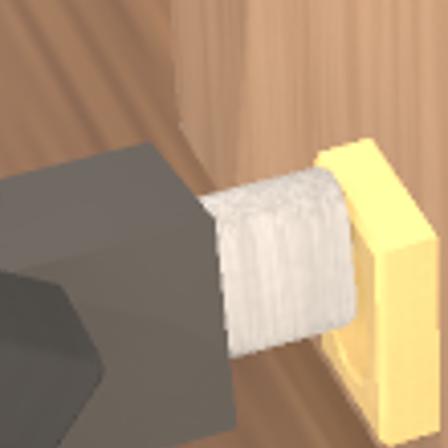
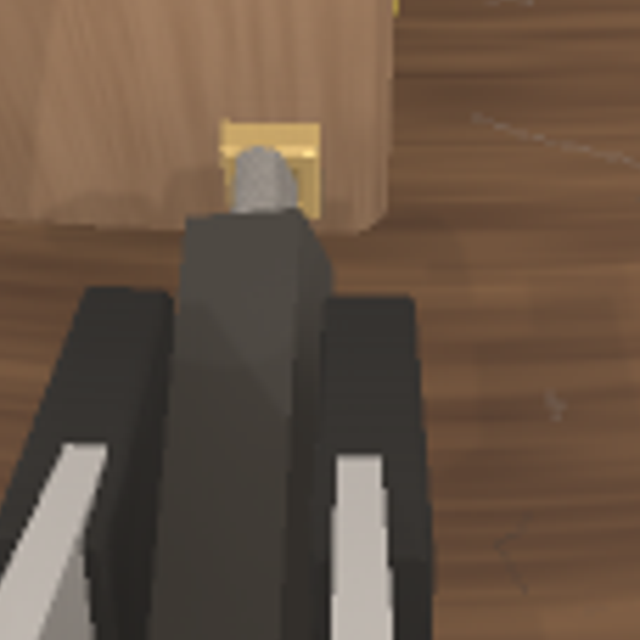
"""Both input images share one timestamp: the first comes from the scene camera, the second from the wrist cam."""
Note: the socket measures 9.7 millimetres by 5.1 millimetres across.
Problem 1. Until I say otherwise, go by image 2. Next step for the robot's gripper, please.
Turn the grasped insert 13° clockwise, as seen from its rear end. Shift the grasped insert 0.5 mm to the right and 3.8 mm further from the camera. Then slide it straight in.
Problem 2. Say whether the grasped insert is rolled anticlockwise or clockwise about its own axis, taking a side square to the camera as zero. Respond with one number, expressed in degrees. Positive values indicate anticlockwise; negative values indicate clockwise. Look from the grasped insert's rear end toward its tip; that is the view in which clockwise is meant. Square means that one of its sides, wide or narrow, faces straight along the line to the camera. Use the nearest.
18
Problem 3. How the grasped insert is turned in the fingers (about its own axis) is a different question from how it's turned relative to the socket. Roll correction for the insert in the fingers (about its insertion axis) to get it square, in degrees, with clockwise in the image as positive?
13°
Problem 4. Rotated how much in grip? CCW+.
+13°
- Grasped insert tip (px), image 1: (338, 245)
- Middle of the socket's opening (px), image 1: (347, 302)
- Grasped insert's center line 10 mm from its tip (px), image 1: (154, 293)
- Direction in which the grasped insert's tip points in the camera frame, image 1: [0.87, -0.20, 0.45]
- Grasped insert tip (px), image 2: (267, 171)
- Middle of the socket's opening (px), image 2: (272, 188)
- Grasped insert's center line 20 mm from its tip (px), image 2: (254, 364)
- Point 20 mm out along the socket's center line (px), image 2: (263, 380)
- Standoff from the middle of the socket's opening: 0.3 mm
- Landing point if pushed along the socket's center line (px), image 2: (267, 168)
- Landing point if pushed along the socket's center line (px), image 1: (343, 243)
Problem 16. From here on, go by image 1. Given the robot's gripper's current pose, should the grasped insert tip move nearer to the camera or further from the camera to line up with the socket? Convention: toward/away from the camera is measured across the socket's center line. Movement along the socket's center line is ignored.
Further
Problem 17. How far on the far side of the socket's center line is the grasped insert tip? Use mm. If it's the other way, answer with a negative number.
-2.4
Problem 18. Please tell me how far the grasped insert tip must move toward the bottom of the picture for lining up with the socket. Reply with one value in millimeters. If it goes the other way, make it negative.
3.0
